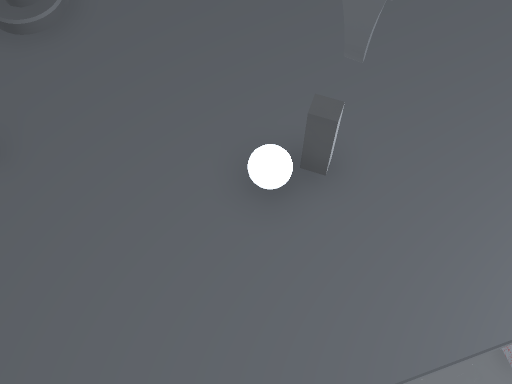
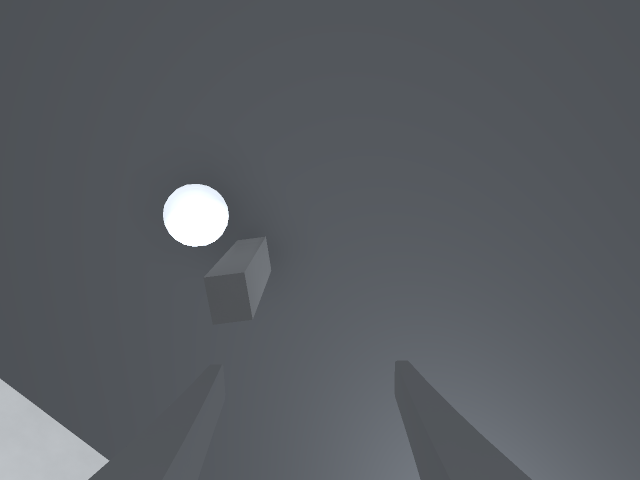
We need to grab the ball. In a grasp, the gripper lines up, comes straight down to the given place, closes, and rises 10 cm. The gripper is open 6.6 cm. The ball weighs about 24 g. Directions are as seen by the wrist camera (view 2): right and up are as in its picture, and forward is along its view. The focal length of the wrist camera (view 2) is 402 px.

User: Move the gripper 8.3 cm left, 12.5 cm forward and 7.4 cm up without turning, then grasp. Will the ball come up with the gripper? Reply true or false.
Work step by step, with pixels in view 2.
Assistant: Open fingertips: [147, 212] and [242, 210]
Their height above the table: 1.4 cm
Way in: clear.
The fingers overlap it by 2.8 cm from their tips.
Width at the pads: 4.2 cm
Once gripped, the pads press on it head-on.
Weight: about 24 g
Center of mass: [196, 215], 0.2 cm horizontally from the middle of where it's gripped
The pads can hold that.
Answer: true
